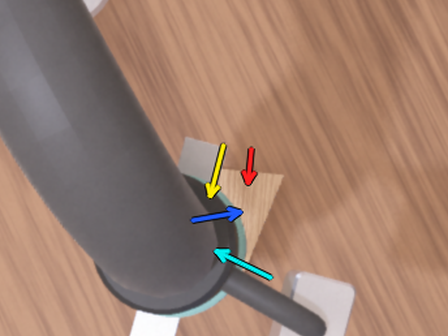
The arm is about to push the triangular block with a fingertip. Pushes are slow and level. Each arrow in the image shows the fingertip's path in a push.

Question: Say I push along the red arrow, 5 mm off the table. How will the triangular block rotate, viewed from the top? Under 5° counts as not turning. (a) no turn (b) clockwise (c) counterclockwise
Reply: a
